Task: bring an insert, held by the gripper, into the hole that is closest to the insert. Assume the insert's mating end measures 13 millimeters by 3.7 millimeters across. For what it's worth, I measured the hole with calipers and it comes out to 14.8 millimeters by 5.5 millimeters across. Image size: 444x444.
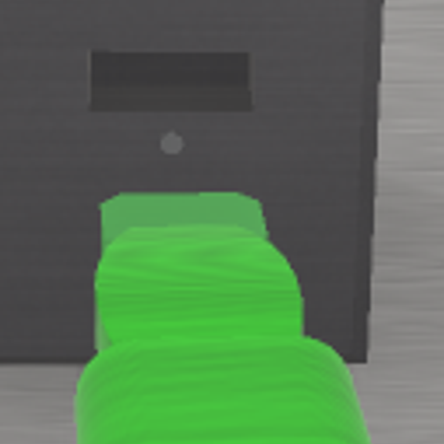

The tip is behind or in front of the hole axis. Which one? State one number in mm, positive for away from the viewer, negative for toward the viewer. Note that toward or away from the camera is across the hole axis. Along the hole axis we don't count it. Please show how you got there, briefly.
Tip at (177, 209), hole at (171, 82)
Gap along the axis ≈ 20.3 mm
Pushed straight in, it lands at (175, 126)
Its miss has a component of 44.6 px away from the viewer
Scale that way ≈ 10.9 px/mm
Offset = 44.6 / 10.9 = 4.1 mm
Answer: 4.1

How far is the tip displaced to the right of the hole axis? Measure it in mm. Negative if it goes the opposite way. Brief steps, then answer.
Tip at (177, 209), hole at (171, 82)
Gap along the axis ≈ 20.3 mm
Pushed straight in, it lands at (175, 126)
Its miss has a component of 2.5 px to the right
Scale that way ≈ 11.08 px/mm
Offset = 2.5 / 11.08 = 0.2 mm
Answer: 0.2

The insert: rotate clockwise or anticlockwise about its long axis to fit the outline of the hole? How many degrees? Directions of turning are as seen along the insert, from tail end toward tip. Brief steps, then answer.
Across its tip, its midline runs from (118, 210) to (236, 208)
Matched to the hole, that would run from (118, 210) to (236, 208)
So it's rolled about 0°
Answer: 0°
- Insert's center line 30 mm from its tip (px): (203, 365)
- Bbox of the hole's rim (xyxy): [87, 51, 254, 112]
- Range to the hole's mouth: 20.9 cm
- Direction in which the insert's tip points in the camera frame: [-0.10, -0.57, 0.82]
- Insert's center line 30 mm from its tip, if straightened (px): (182, 363)
